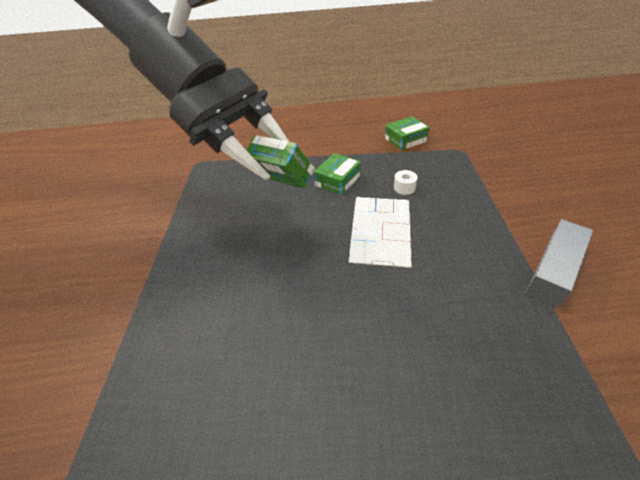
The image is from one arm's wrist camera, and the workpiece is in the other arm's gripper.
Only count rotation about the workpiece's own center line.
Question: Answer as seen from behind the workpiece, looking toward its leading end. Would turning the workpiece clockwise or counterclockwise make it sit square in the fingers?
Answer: Counterclockwise

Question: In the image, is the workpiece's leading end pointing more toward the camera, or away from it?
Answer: Toward
